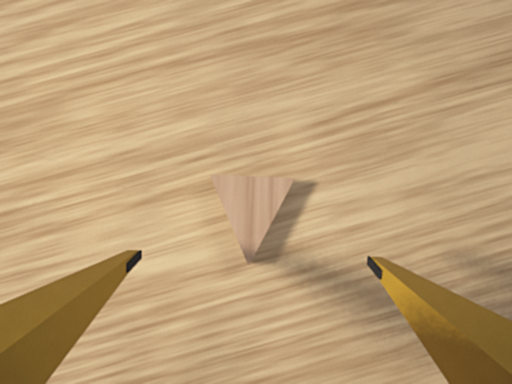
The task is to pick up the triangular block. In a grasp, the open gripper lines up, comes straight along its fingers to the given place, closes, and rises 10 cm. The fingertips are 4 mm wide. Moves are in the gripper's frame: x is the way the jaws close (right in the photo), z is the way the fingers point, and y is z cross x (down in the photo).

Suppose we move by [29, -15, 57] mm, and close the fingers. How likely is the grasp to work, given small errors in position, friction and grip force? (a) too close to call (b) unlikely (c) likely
c

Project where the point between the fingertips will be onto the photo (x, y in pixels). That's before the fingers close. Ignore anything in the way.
[301, 203]

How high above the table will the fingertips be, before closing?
10 mm
